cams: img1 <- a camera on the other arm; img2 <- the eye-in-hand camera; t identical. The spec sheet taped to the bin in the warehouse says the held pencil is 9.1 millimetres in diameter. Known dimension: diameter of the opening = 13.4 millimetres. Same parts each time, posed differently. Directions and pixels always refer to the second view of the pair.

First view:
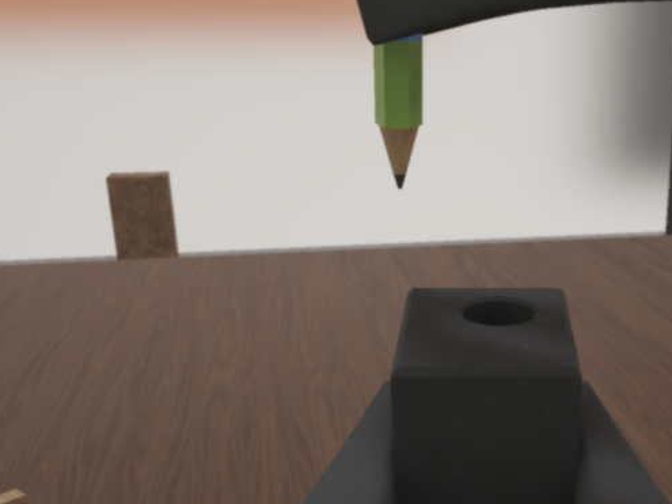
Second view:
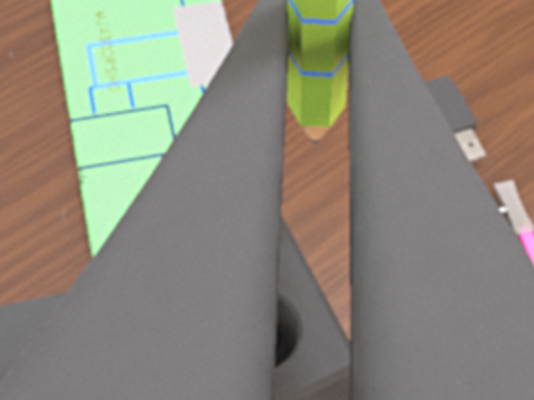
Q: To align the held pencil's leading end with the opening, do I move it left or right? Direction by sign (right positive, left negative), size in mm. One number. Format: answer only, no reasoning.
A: -10.1

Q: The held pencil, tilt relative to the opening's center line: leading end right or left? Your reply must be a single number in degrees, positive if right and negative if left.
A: -0.5

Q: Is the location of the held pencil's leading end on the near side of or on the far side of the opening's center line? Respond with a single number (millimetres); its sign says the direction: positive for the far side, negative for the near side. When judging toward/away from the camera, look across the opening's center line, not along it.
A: 25.7

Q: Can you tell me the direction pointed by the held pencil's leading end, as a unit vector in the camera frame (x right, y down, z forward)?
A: [-0.02, 0.55, 0.84]

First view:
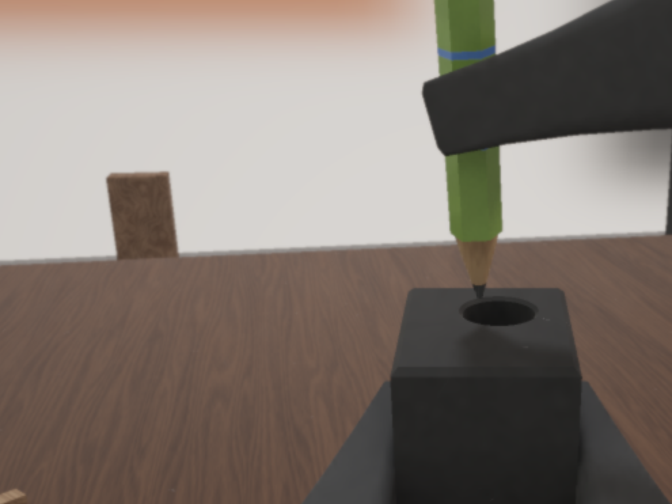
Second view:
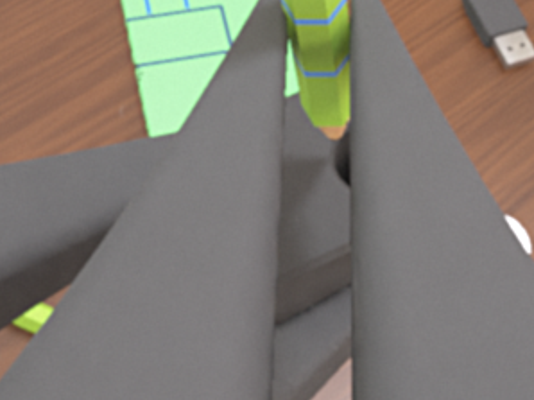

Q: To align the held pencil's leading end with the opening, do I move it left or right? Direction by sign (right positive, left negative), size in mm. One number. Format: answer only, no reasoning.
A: 6.4

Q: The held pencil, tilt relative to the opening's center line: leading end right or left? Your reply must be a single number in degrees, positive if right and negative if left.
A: 5.4

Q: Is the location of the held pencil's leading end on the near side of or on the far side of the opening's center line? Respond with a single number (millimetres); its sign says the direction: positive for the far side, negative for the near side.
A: 0.1

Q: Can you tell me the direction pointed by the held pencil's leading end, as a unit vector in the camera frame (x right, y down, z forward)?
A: [0.08, 0.54, 0.84]

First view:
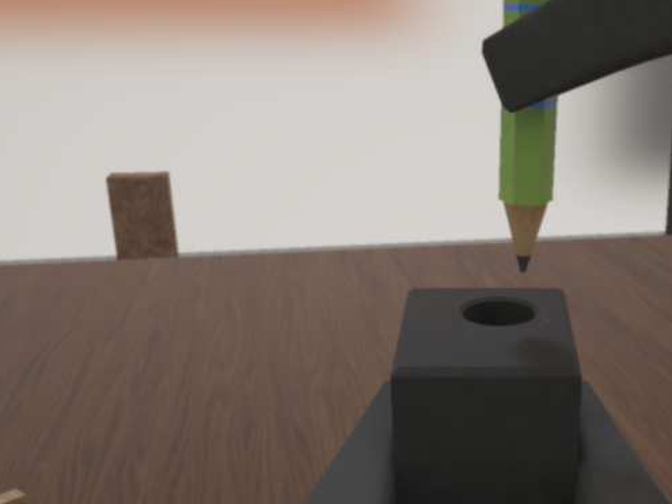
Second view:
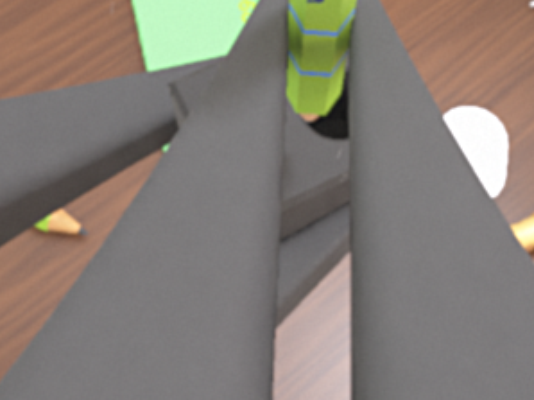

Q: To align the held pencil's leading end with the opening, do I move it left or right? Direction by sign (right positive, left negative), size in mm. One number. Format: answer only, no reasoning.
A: 5.1

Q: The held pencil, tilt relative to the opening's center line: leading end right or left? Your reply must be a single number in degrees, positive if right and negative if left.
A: -2.5

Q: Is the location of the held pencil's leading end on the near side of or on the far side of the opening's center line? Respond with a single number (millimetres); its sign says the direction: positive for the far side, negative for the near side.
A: -7.4

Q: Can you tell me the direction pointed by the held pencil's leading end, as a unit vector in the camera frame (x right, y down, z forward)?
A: [-0.05, 0.43, 0.90]

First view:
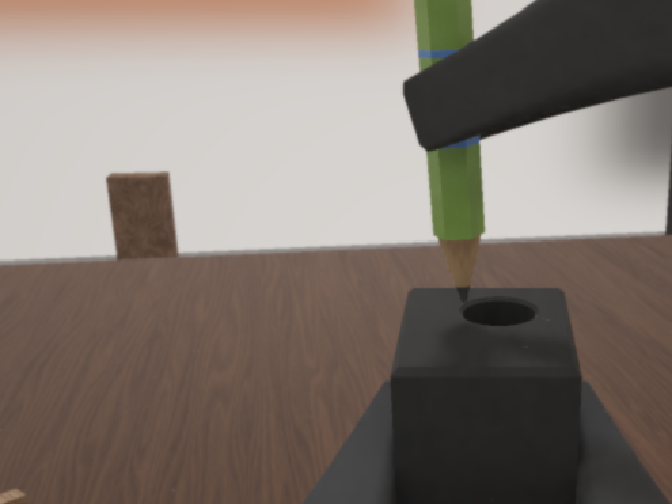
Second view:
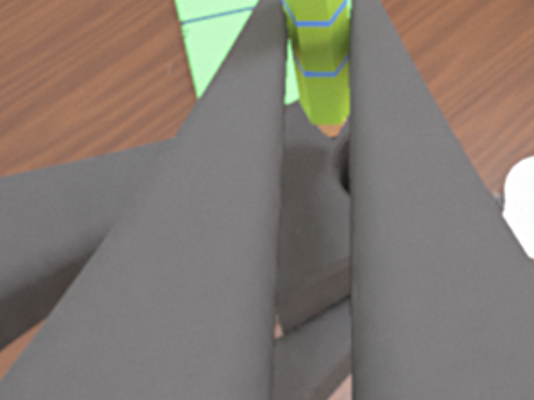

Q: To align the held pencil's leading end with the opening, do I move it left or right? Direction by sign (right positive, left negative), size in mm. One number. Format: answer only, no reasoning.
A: 6.5

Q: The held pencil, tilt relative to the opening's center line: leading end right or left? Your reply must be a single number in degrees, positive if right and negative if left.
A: -0.8

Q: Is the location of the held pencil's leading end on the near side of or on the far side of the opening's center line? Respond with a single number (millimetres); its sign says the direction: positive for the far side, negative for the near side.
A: 4.2

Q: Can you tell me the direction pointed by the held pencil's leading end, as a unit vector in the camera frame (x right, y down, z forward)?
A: [0.07, 0.53, 0.85]

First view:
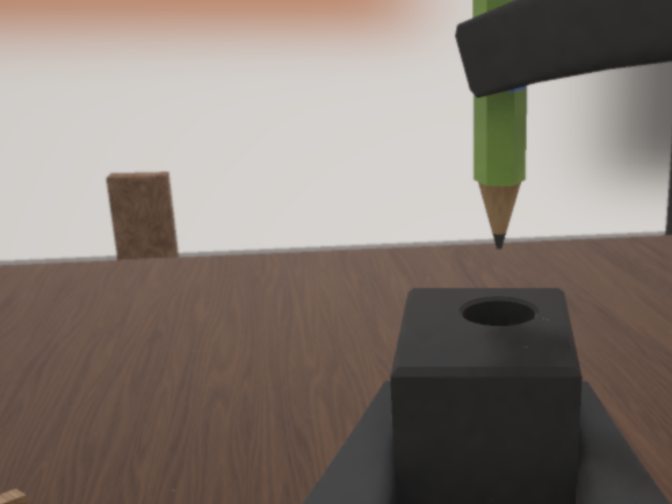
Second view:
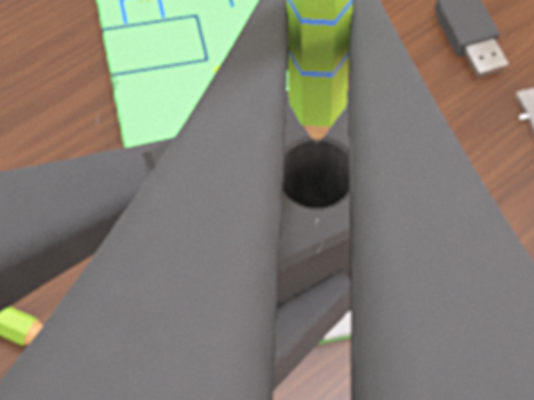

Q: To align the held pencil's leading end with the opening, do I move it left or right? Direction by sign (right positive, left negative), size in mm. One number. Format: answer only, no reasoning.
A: 0.0

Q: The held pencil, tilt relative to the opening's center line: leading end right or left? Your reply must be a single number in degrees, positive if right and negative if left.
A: 0.0

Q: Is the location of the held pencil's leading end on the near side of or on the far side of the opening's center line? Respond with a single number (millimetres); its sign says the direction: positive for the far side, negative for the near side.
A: 0.0

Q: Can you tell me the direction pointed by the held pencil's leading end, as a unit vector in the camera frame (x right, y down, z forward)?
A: [-0.01, 0.54, 0.84]

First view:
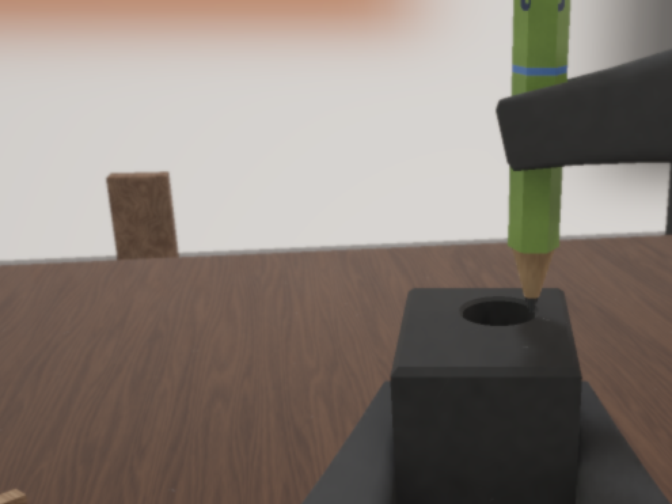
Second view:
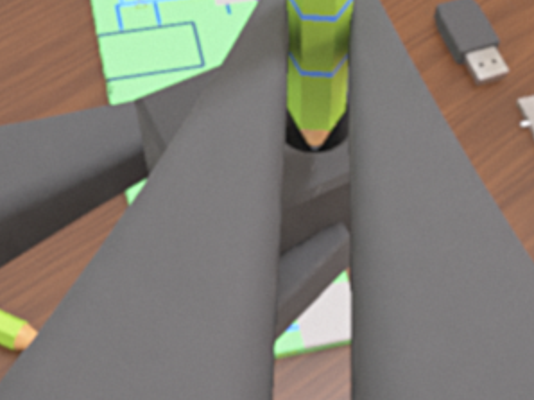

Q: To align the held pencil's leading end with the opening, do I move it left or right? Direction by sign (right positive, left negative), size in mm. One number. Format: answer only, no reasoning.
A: -0.3

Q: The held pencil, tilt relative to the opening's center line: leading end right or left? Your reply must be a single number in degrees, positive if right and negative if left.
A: -0.6

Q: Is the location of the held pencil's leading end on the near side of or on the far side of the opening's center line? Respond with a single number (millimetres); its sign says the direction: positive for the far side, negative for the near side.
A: -6.4

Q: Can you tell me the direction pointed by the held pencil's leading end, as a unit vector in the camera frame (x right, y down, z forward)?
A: [-0.02, 0.58, 0.81]
